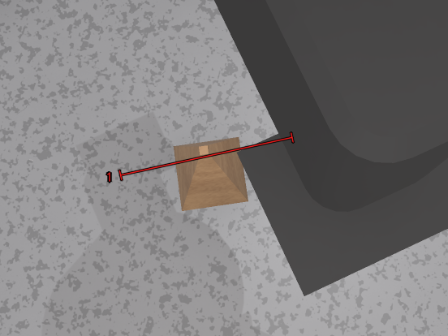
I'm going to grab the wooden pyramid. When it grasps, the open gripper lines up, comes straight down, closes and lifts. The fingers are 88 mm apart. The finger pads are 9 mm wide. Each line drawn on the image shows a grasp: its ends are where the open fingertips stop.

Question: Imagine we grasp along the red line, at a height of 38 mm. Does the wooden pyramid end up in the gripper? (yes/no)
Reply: yes
